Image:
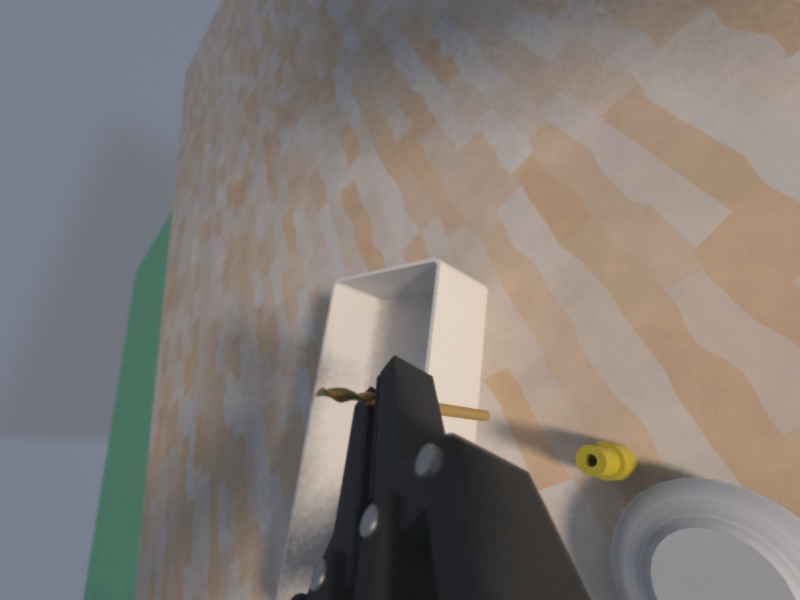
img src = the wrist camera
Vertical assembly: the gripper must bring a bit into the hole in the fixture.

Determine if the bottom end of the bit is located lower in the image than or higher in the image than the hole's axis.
higher
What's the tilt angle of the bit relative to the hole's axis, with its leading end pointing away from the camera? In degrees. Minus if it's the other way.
-4.2
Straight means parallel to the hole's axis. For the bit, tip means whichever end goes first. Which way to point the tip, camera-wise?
Away from the camera.
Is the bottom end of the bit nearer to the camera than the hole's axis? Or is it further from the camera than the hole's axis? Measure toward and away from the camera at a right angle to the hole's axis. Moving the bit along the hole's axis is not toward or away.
further
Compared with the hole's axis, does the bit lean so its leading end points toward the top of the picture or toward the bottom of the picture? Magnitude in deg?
0.0 degrees
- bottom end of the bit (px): (486, 415)
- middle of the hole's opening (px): (590, 460)
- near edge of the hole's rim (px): (597, 461)
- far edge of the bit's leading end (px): (481, 415)
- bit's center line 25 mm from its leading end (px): (433, 408)
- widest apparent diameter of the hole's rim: 14 px
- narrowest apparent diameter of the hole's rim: 12 px
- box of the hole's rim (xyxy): [584, 453, 597, 466]
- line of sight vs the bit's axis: 36.2 degrees
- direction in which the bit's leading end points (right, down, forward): [0.74, 0.26, 0.63]
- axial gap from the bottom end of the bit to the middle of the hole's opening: 58.1 mm
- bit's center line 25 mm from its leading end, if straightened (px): (438, 408)
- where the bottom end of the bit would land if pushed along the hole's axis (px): (559, 427)
